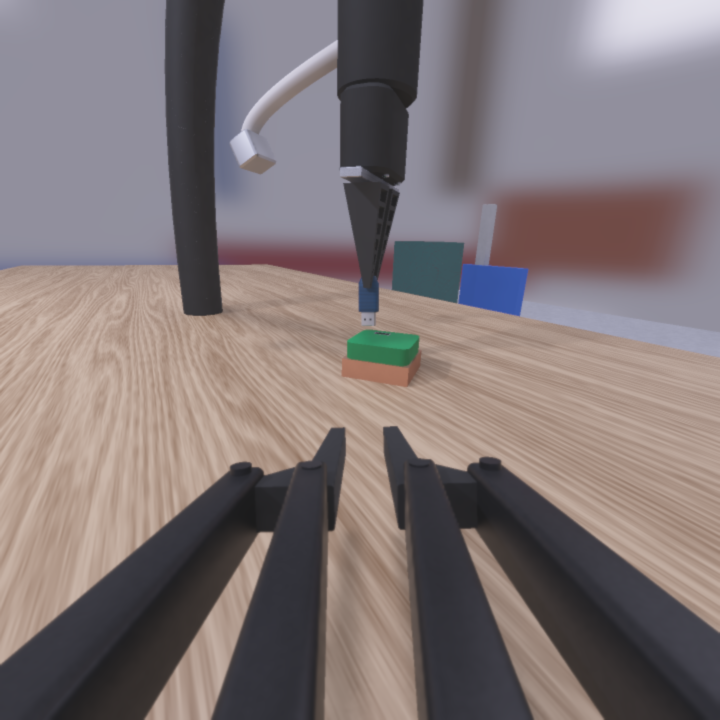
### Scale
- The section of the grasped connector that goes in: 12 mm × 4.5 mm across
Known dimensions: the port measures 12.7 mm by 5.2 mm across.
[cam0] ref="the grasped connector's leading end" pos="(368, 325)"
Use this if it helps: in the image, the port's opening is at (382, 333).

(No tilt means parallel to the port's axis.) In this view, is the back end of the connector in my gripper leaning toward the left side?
Yes
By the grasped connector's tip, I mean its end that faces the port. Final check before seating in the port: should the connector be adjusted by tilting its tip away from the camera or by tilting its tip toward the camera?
It should be adjusted by tilting its tip 8° away from the camera.
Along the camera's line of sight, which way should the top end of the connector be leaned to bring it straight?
Toward the camera
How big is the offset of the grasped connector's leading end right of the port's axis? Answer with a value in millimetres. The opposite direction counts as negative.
-12.3
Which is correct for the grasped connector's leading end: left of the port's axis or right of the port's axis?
left
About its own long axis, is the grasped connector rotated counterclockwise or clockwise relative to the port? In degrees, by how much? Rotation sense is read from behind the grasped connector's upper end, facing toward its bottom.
Unclear from this view: somewhere between 7 degrees clockwise and 28 degrees counterclockwise. A closer look or another angle would help.
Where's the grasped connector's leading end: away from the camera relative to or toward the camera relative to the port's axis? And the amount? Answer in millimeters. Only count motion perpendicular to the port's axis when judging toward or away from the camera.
Can't tell exactly from this view: probably between 0.0 mm and 15.0 mm away. A closer look or another angle would help.
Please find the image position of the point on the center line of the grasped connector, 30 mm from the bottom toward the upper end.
(368, 291)
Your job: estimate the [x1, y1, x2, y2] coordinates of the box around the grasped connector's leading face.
[361, 325, 375, 326]
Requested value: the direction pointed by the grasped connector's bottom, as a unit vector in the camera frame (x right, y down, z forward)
[0.01, 0.98, 0.19]
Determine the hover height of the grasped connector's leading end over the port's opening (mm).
4.4 mm
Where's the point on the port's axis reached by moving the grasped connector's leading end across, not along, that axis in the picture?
(382, 328)
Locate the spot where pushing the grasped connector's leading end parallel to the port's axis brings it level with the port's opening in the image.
(368, 330)
